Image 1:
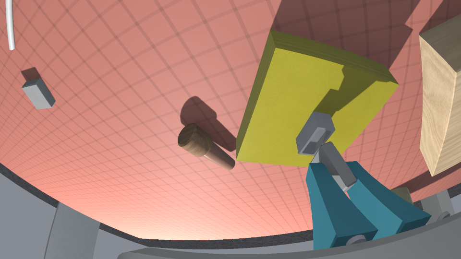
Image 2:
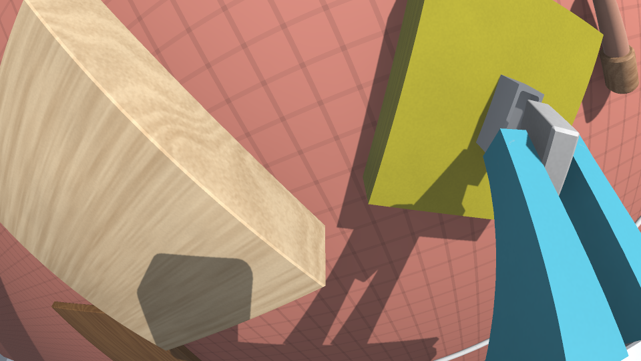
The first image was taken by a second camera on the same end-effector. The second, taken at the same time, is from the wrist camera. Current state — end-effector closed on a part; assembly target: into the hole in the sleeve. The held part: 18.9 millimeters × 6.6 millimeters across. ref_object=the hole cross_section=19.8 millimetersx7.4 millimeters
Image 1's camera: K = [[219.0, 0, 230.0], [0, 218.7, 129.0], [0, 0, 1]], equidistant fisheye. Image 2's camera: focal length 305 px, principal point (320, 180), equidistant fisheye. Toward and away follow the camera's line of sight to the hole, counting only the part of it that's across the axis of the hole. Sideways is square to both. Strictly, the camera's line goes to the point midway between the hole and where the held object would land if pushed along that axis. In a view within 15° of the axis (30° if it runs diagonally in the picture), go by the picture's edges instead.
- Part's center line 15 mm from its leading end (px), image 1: (335, 179)
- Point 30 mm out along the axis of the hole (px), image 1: (328, 199)
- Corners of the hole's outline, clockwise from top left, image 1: (318, 129), (332, 131), (313, 154), (301, 153)
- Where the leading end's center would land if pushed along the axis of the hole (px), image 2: (517, 126)
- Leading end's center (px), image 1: (319, 153)
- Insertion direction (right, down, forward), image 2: [0.00, -0.54, 0.84]
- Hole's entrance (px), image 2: (518, 126)
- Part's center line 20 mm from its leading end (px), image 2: (550, 170)

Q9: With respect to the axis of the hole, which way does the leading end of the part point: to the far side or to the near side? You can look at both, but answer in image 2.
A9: Far side
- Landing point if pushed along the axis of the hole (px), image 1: (316, 142)
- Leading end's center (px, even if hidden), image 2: (529, 136)
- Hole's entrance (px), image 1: (316, 142)

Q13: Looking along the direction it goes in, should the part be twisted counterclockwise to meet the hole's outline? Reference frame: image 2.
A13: No.
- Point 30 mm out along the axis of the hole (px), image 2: (586, 187)
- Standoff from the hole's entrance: 6.3 mm
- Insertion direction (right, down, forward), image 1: [0.02, -0.77, 0.64]
